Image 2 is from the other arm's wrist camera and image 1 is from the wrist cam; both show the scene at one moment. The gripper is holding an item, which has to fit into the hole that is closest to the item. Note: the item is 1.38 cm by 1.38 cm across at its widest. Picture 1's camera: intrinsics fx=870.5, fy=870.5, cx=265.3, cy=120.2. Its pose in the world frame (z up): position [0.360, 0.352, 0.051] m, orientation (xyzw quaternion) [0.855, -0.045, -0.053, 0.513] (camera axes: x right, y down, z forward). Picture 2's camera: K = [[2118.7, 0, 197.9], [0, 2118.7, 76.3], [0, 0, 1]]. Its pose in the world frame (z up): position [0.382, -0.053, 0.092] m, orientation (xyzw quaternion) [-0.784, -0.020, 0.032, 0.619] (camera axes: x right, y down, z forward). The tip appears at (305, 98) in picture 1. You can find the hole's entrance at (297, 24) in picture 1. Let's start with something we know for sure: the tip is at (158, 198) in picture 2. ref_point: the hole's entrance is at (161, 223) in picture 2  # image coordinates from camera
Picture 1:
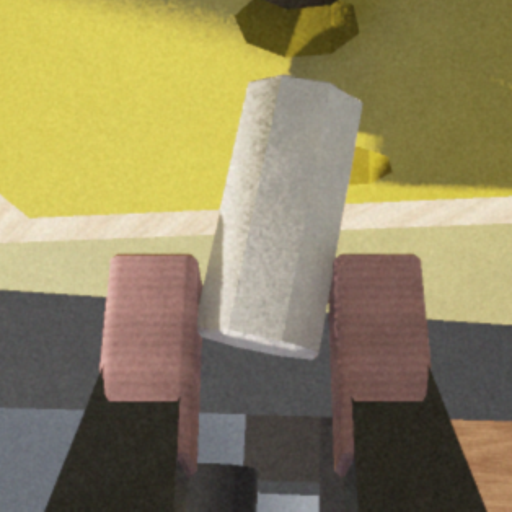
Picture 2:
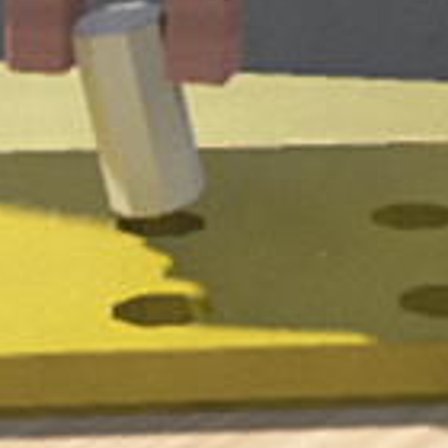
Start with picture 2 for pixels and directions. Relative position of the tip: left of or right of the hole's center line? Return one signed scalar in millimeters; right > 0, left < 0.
0
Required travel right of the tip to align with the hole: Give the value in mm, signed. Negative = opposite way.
0
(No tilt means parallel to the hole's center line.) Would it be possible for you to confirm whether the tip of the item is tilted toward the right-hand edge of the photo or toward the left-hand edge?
It is tilted toward the right-hand edge.
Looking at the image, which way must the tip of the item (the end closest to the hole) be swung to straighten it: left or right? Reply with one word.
left
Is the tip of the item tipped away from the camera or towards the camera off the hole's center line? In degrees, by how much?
6 degrees away
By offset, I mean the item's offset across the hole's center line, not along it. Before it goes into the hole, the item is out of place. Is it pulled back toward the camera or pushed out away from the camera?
Pulled back
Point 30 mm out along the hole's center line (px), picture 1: (289, 268)
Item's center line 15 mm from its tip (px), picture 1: (281, 216)
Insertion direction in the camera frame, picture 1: [0.04, -0.88, 0.47]
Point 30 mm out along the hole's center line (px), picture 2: (155, 38)
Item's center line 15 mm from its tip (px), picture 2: (138, 109)
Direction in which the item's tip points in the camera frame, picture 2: [0.20, 0.92, 0.33]
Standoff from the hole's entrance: 6 mm
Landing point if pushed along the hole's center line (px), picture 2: (160, 236)
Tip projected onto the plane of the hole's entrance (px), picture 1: (306, 55)
